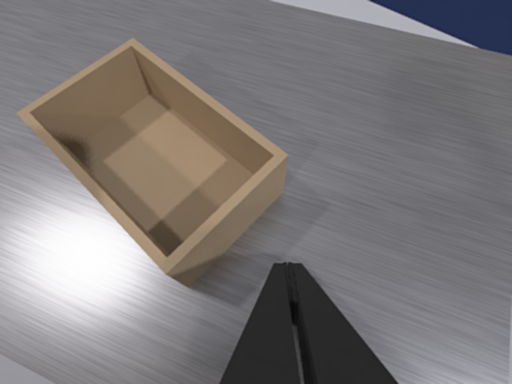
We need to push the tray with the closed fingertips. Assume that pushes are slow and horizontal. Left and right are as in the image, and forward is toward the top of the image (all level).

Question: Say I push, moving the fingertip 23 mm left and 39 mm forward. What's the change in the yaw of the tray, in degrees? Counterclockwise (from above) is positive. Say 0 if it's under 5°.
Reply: 9

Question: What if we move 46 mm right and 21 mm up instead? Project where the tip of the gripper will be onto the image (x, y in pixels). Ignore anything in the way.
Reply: [422, 261]
